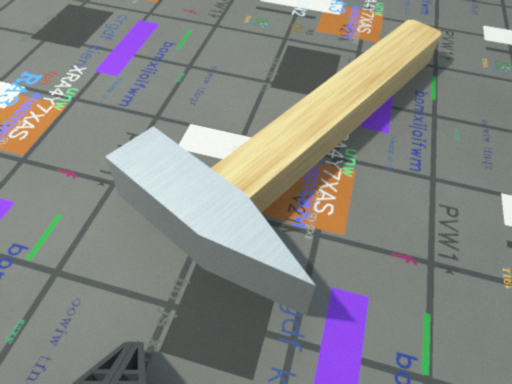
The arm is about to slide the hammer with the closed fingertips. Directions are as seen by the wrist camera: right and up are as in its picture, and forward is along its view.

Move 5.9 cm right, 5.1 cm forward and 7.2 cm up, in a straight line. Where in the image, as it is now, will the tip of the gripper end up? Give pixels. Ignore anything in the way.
[289, 158]

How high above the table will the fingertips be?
1.2 cm

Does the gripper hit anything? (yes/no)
yes
